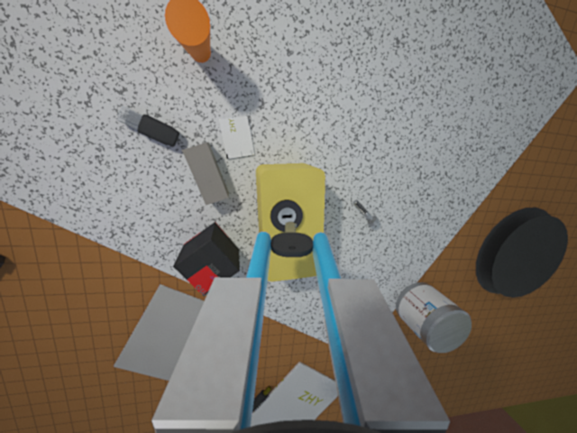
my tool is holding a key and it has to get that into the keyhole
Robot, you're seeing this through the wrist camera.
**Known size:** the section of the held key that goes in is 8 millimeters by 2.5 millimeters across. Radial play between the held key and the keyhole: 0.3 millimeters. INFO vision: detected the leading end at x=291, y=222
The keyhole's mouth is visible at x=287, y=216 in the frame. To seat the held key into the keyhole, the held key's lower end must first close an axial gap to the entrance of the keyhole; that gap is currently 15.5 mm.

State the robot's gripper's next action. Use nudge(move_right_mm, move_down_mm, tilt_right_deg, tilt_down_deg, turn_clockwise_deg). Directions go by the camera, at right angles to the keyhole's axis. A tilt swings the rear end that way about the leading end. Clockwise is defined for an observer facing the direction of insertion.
nudge(0.1, 0.0, 11, -5, -1)
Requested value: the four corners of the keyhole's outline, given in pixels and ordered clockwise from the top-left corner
x=281, y=215, x=292, y=214, x=292, y=217, x=281, y=218
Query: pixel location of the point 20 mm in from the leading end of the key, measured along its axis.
x=291, y=235
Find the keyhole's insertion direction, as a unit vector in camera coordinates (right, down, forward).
[-0.20, -0.29, 0.93]
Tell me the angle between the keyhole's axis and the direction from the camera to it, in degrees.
21
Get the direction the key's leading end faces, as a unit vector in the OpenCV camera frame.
[-0.01, -0.38, 0.92]
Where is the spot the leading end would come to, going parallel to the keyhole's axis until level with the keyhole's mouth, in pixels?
x=286, y=216
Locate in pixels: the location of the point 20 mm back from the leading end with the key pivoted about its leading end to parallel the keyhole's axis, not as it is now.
x=297, y=232
